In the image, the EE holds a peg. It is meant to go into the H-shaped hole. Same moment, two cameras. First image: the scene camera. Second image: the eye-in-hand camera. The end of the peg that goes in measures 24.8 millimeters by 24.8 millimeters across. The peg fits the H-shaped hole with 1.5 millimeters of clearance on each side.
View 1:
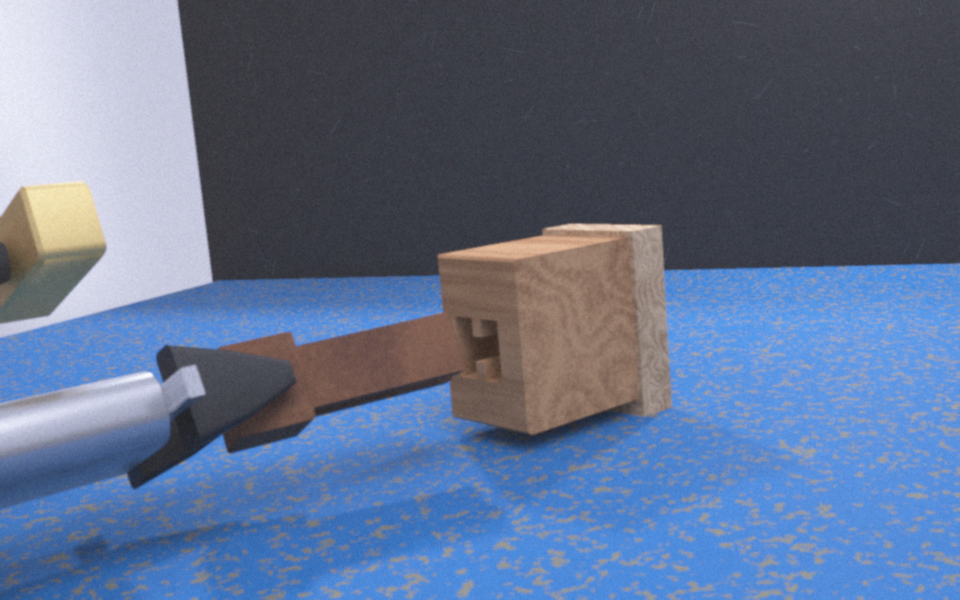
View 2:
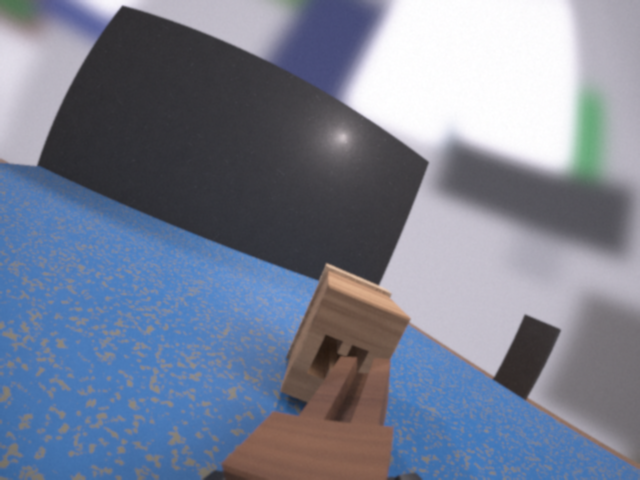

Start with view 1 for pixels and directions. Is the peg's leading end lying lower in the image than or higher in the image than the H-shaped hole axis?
higher
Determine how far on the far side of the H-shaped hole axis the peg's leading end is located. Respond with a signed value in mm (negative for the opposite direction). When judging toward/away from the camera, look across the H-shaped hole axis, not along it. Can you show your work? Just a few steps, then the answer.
View 1: leading end at (448, 347), H-shaped hole at (478, 349)
View 2: leading end at (365, 379), H-shaped hole at (337, 362)
Let g be the gap along the axis, d the offset away from view 1's camera, and s the offset downward in view 1
s ≈ -3.9 mm
In view 1 it looks 11.8 mm out along the axis: 0.78 g + 0.63 d = 11.8
In view 2 it looks 13.1 mm across the axis (right is positive): -0.97 d - 0.24 s = 13.1
Solving: g = 25.3 mm, d = -12.5 mm
Final answer: -12.5
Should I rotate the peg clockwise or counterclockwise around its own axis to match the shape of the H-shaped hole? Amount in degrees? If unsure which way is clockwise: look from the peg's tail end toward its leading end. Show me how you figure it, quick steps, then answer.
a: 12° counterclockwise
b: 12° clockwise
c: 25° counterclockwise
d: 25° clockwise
Across its leading end, its midline runs from (440, 322) to (456, 373)
Matched to the H-shaped hole, that would run from (445, 321) to (452, 373)
So it's rolled about 25° counterclockwise
Final answer: d
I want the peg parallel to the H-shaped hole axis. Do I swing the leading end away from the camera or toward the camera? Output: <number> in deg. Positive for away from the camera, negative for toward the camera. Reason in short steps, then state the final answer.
If it were straight, the peg would be seen about 52° from end-on
It's seen about 68° from end-on
Its tail end leans 68 - 52 = 16° away from the camera, so its leading end points toward the camera
Final answer: 16
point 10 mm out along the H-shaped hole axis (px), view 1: (461, 354)
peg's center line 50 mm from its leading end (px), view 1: (334, 375)
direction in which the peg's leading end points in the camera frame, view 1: [0.89, -0.20, 0.41]
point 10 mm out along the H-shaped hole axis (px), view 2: (338, 370)
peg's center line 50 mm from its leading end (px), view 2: (343, 435)
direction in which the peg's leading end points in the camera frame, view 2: [0.28, 0.04, 0.96]
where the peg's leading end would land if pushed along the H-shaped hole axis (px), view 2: (359, 359)
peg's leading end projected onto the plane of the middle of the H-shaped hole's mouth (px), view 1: (494, 336)
